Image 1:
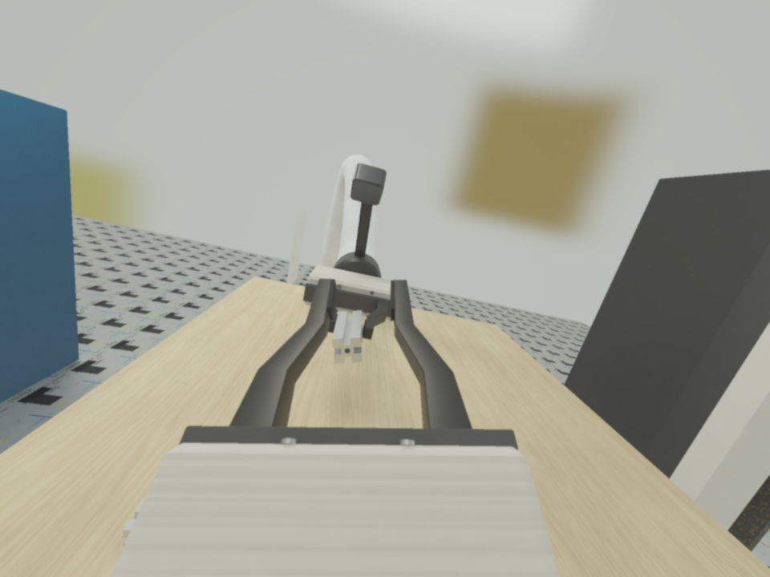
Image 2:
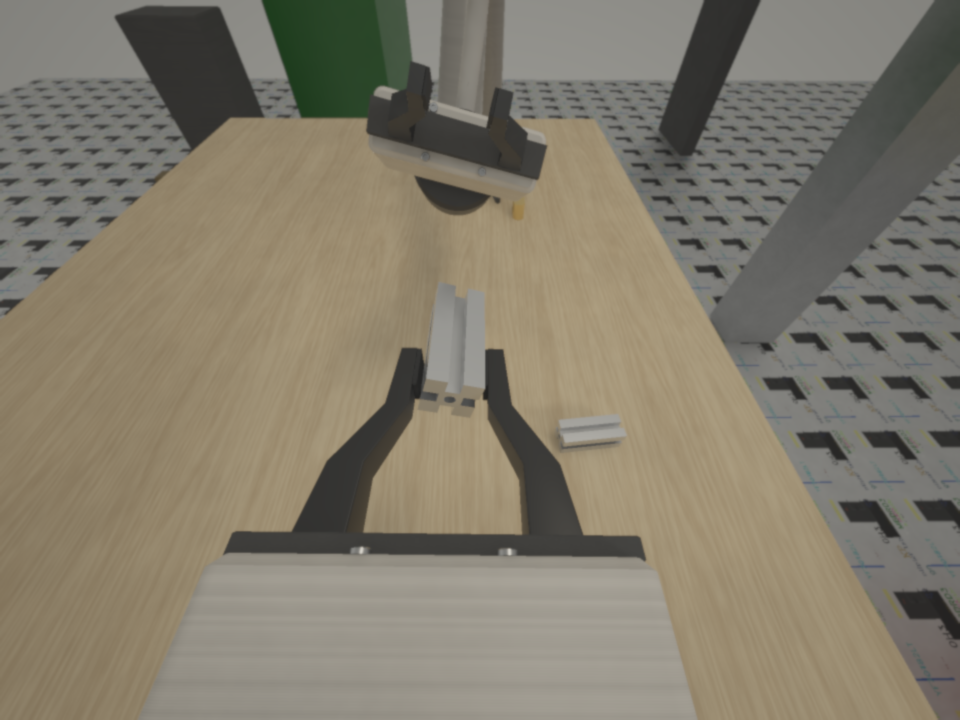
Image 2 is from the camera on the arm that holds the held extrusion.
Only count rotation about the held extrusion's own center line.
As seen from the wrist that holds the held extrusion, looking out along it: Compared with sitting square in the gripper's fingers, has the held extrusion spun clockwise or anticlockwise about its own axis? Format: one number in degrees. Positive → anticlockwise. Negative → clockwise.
-15
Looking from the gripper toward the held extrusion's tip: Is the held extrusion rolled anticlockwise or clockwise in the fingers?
clockwise
